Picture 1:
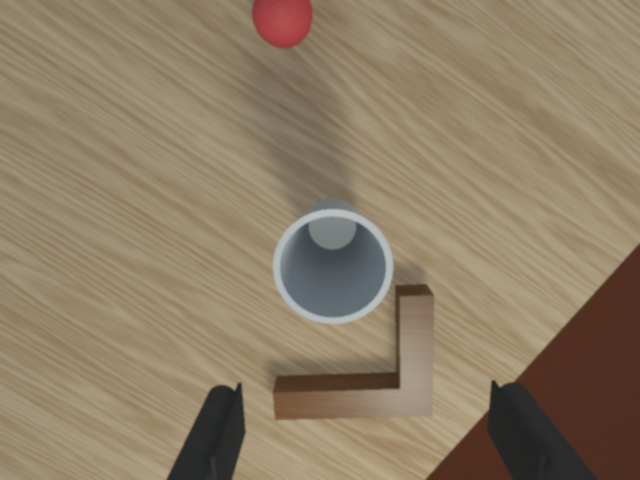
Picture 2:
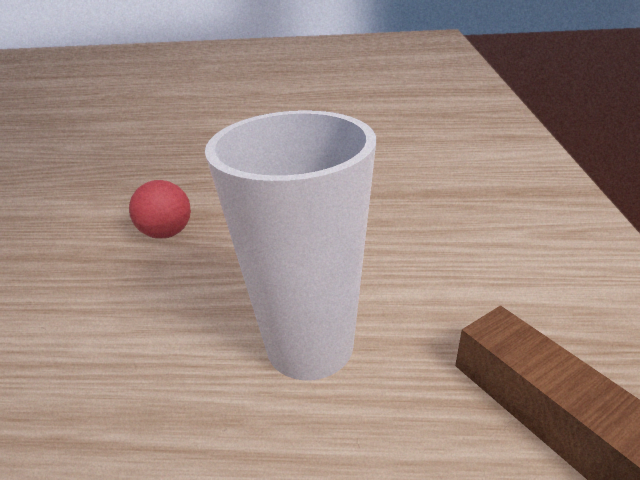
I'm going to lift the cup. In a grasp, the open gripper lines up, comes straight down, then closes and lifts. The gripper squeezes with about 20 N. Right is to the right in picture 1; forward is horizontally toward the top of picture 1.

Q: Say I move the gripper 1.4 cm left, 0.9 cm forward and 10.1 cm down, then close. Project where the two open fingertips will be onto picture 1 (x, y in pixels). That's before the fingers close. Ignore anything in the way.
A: (255, 285) and (401, 283)

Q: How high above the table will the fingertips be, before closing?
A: 8.1 cm

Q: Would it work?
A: Yes
